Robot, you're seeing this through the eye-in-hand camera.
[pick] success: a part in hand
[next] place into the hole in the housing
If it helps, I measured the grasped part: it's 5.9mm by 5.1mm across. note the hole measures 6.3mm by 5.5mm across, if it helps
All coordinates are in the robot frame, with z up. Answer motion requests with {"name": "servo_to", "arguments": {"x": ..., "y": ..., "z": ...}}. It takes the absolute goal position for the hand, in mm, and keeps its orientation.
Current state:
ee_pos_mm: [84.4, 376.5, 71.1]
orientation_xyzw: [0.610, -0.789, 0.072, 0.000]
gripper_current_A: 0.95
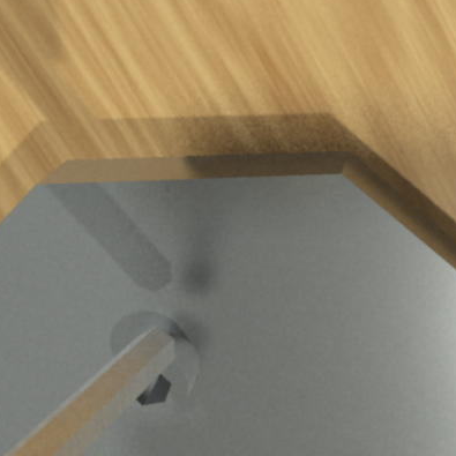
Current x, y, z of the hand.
[84.4, 376.5, 71.1]

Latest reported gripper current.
0.95 A

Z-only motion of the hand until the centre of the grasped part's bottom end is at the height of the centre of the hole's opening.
{"name": "servo_to", "arguments": {"x": 84.4, "y": 376.5, "z": 67.8}}
